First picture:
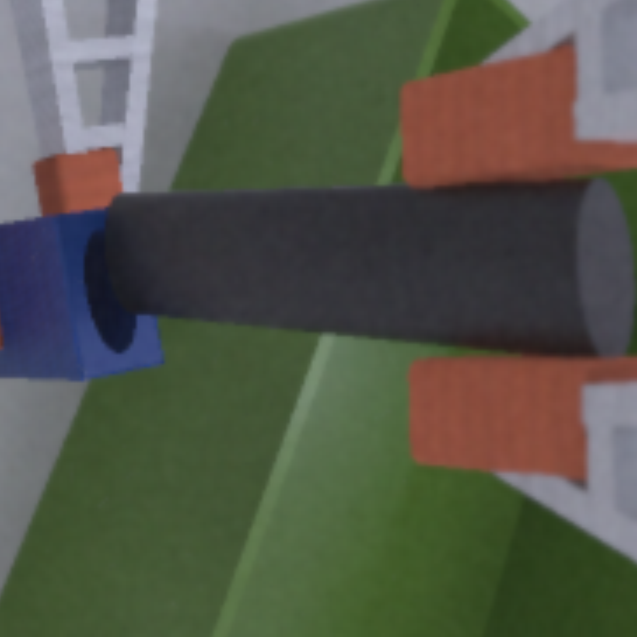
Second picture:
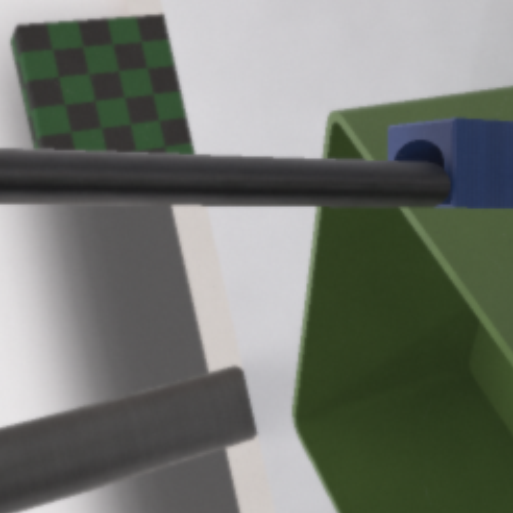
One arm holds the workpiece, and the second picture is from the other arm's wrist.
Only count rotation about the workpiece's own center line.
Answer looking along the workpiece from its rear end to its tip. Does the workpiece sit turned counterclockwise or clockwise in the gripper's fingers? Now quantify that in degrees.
7° counterclockwise
